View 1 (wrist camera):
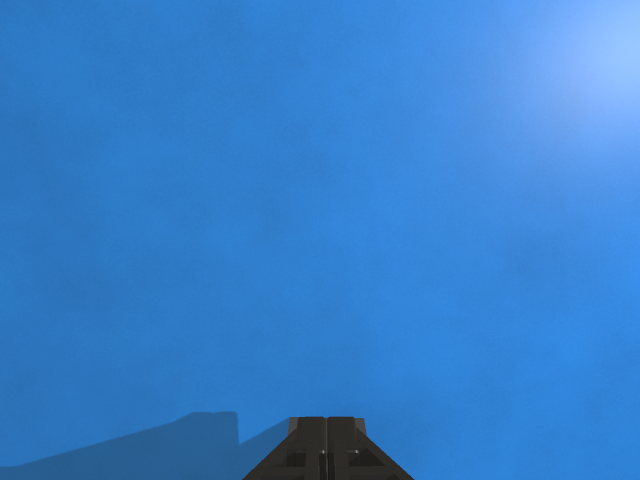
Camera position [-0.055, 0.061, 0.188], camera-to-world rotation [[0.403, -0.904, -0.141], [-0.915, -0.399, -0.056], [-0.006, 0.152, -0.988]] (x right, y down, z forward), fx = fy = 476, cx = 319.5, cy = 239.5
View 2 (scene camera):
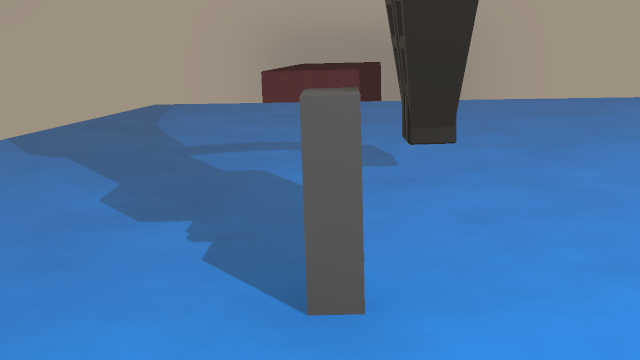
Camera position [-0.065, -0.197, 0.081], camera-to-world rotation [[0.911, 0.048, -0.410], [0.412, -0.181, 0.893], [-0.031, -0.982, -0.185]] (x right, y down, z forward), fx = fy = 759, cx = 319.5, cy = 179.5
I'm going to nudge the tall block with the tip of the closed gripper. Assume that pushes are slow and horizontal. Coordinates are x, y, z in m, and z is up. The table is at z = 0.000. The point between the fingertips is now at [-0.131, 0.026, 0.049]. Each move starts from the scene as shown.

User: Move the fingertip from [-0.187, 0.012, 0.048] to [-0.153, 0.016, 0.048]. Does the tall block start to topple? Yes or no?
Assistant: Yes

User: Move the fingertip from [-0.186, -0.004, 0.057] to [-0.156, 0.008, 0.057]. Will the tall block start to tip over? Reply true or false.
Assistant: true

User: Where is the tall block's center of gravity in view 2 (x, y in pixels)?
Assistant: [333, 196]

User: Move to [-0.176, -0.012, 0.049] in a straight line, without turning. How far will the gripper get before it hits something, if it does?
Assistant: About 0.015 m
